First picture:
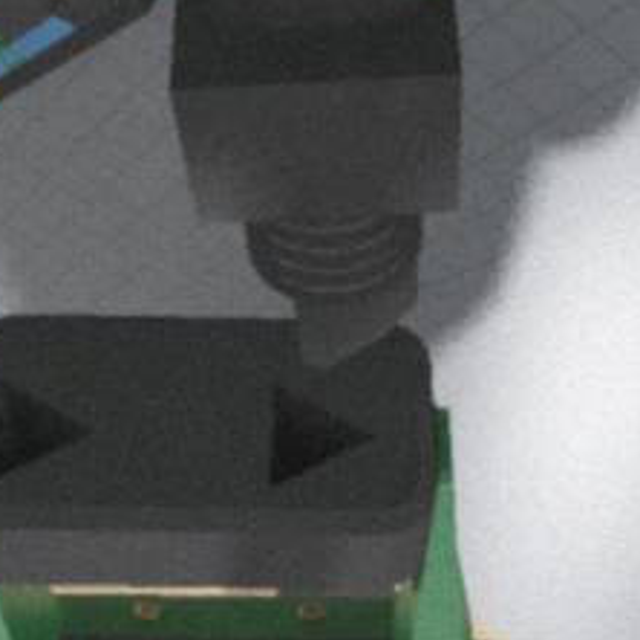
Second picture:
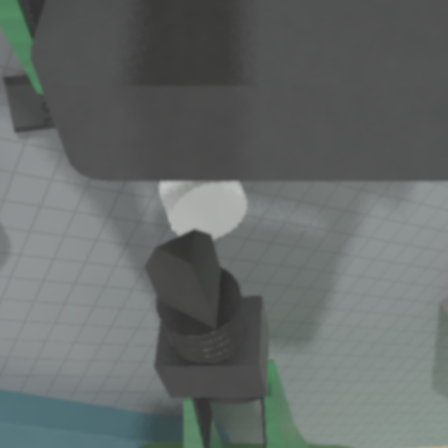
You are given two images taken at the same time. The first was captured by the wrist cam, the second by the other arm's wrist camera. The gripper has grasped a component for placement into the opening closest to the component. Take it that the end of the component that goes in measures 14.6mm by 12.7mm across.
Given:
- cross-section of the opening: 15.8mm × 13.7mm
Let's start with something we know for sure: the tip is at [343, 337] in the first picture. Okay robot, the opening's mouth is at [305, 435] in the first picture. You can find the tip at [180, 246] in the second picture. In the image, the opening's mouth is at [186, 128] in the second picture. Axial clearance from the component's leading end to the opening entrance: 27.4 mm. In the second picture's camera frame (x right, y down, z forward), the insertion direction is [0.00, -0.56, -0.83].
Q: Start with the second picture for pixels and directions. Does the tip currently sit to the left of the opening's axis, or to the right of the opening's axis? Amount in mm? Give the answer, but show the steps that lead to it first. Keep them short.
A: Tip at [180, 246], opening at [186, 128]
Gap along the axis ≈ 27.4 mm
Pushed straight in, it lands at [158, 141]
Its miss has a component of 30.2 px left
Scale that way ≈ 6.51 px/mm
Offset = 30.2 / 6.51 = 4.6 mm
Answer: 4.6 mm left
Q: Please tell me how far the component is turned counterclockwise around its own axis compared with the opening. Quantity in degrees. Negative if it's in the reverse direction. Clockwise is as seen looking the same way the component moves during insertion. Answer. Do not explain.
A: 1
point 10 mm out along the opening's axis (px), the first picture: [306, 395]
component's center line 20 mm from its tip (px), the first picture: [333, 227]
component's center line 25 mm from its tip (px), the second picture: [203, 313]
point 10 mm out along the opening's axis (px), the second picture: [193, 172]
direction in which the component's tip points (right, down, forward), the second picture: [-0.08, -0.56, -0.83]
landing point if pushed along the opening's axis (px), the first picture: [337, 454]
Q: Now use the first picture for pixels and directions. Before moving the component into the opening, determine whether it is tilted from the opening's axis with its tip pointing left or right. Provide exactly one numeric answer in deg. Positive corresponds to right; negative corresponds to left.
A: 5
